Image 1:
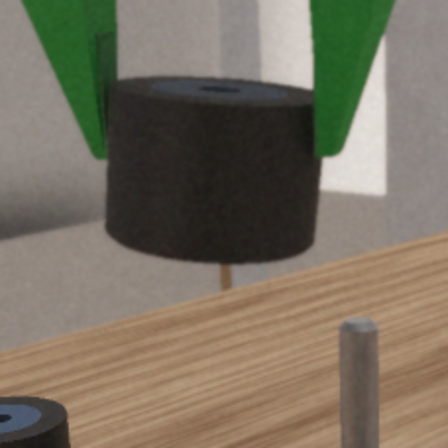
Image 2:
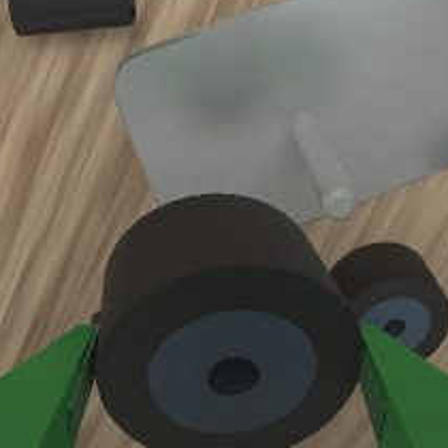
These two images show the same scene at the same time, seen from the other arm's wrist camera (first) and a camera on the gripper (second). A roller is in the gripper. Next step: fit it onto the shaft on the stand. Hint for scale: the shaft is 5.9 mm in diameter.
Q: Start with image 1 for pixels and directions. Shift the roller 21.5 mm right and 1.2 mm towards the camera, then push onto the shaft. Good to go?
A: Not yet. Swing the roller's tail end 7.2° left and 2.8° away from the camera, pivoting on its leading end. Then make that move, and slide it straight on.
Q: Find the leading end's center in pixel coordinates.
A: (209, 237)
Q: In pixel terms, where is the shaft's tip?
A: (358, 320)
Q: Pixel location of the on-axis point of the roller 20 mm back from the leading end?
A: (218, 99)
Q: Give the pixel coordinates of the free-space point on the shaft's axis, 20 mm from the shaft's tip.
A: (356, 184)
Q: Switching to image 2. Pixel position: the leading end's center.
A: (211, 286)
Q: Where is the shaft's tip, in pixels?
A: (340, 207)
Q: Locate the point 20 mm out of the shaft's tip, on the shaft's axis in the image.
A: (366, 266)
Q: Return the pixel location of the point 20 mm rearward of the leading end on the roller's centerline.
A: (231, 369)
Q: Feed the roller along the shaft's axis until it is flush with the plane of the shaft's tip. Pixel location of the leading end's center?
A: (213, 246)
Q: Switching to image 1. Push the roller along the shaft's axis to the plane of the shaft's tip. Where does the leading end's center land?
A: (213, 323)
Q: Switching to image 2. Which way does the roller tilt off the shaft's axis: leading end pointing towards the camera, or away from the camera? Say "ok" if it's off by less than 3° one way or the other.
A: ok
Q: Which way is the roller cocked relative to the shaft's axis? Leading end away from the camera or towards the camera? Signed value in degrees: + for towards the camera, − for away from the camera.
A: 1.4
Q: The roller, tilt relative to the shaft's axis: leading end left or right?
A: Left
